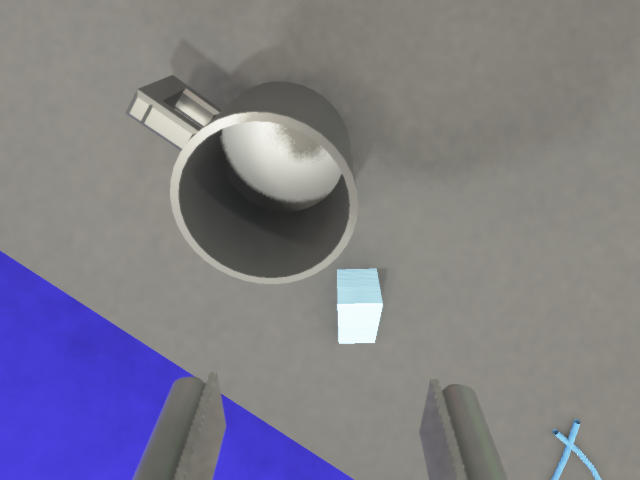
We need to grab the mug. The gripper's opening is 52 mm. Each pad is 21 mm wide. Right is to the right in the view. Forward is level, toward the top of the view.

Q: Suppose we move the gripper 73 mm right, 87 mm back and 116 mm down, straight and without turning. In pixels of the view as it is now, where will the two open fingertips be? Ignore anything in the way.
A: (402, 338) and (487, 340)

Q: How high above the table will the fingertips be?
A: 44 mm

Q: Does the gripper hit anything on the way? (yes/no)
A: no

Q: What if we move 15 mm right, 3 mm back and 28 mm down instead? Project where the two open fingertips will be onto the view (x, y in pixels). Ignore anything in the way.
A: (291, 333) and (452, 338)

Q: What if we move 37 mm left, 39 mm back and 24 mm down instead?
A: (150, 415) and (293, 419)

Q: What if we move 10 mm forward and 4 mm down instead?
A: (220, 360) and (426, 365)
